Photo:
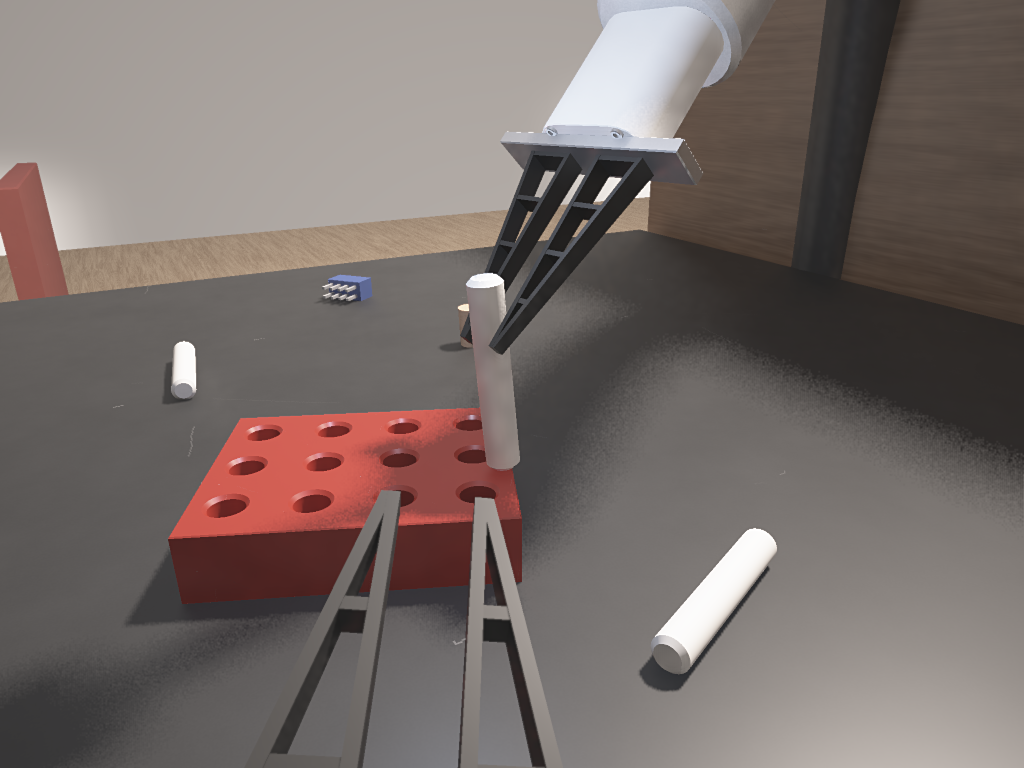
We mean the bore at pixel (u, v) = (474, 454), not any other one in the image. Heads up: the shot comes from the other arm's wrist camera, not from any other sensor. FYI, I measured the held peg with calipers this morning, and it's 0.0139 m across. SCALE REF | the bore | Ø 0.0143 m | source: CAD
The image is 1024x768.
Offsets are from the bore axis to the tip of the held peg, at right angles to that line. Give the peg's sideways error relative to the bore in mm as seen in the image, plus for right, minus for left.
+12 mm

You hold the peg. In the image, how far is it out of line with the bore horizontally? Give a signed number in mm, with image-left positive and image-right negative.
-12 mm

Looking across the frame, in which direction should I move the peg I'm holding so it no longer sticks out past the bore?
To the left.

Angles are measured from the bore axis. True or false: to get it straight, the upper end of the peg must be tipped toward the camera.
False

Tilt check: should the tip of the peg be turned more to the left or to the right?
left

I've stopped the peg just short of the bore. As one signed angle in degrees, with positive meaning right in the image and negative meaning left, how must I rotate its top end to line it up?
4°

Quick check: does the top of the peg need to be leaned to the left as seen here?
No.

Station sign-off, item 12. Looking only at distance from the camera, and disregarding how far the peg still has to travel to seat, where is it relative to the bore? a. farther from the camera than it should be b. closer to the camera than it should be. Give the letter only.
b
